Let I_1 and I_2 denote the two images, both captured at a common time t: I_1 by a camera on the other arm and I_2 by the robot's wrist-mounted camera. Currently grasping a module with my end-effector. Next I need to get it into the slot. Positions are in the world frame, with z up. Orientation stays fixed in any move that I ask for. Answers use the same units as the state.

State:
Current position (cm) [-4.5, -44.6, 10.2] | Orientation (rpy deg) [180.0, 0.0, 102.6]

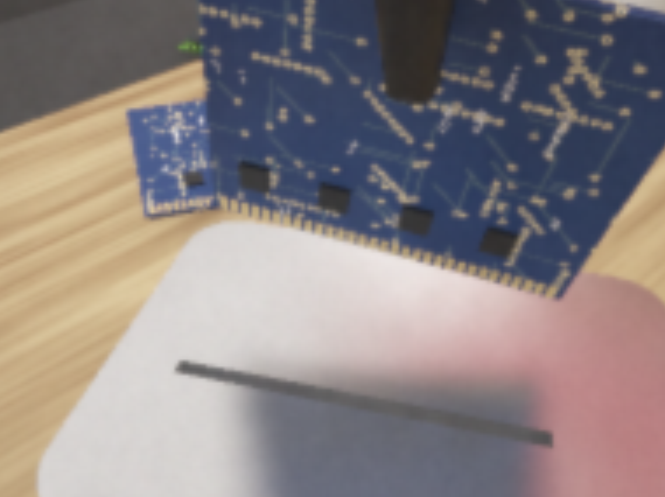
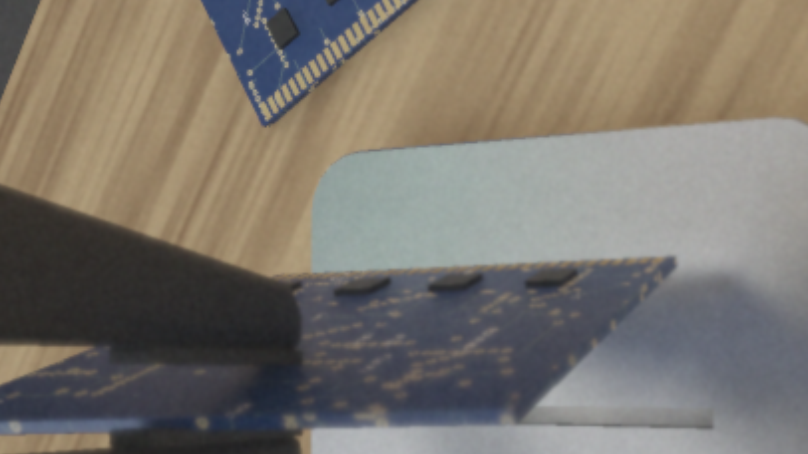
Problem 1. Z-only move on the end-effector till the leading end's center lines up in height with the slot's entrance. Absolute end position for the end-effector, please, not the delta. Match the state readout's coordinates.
[-4.5, -44.6, 8.6]
